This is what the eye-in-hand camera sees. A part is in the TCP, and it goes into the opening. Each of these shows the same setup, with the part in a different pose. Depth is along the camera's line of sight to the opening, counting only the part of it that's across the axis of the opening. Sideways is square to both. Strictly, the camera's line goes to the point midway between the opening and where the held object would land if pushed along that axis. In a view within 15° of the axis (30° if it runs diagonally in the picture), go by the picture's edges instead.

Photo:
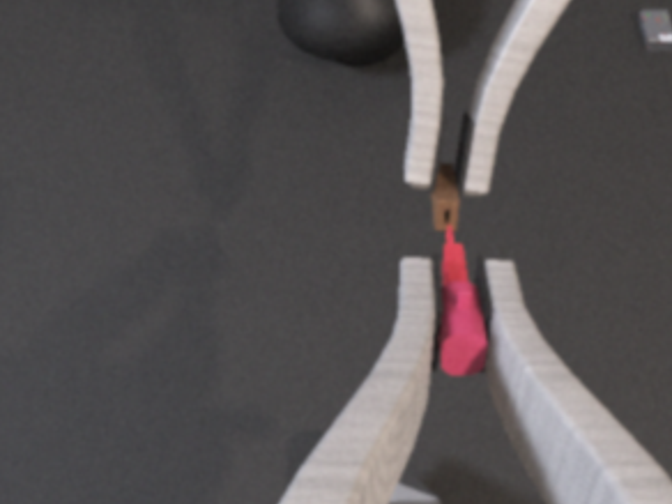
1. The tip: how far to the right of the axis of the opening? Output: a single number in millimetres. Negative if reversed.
0.0

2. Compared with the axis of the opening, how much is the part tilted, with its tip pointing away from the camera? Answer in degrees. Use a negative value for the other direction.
0

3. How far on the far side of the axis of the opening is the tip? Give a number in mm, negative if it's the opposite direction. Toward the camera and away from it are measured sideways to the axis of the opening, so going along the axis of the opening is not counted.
0.0
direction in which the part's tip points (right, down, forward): [0.02, -0.55, 0.84]

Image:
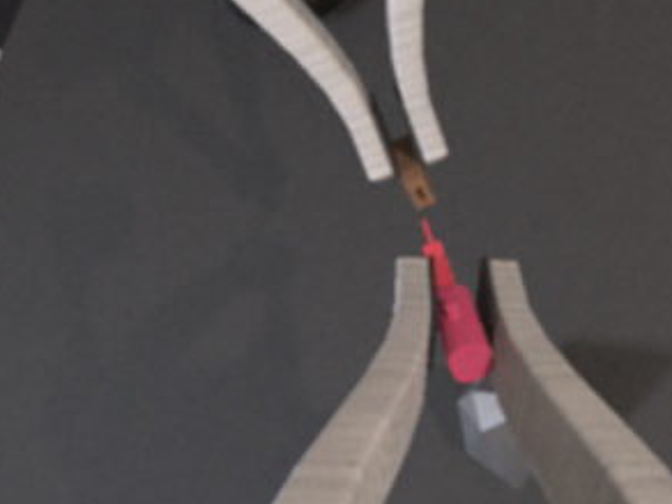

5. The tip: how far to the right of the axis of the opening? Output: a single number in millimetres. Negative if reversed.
-1.1

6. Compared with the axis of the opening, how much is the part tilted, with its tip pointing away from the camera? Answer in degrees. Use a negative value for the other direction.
2

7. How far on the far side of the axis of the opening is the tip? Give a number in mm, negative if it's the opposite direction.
-1.4
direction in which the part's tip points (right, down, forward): [-0.14, -0.62, 0.77]

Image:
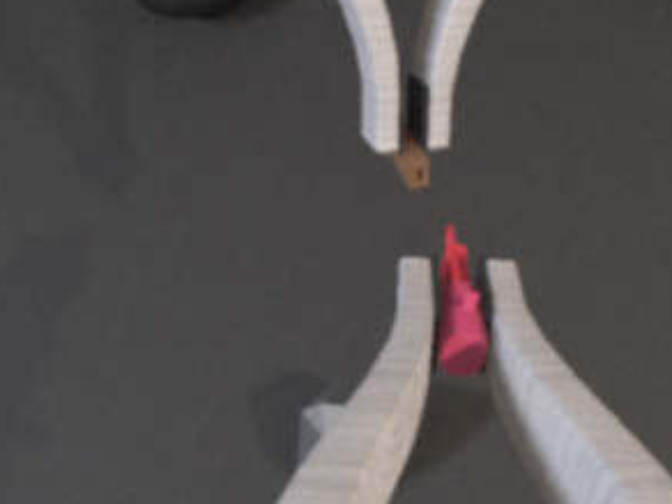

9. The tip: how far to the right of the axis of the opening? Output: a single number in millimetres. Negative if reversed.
-1.1

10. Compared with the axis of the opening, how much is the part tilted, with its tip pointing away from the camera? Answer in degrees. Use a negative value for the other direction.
15

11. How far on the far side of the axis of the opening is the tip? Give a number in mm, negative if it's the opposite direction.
-3.0
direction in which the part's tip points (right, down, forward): [0.02, -0.55, 0.84]

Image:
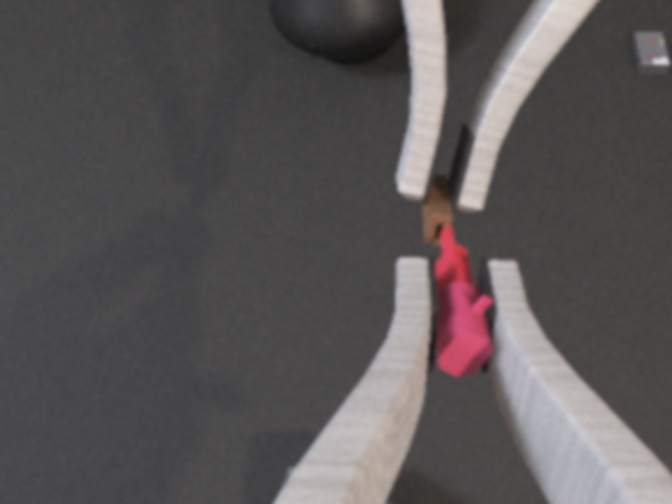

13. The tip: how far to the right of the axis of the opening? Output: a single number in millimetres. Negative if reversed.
1.7

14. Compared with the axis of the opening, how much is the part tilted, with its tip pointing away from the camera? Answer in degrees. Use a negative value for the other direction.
-1

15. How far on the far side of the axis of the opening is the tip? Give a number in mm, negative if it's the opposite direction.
-0.1
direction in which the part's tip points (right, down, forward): [0.00, -0.55, 0.83]
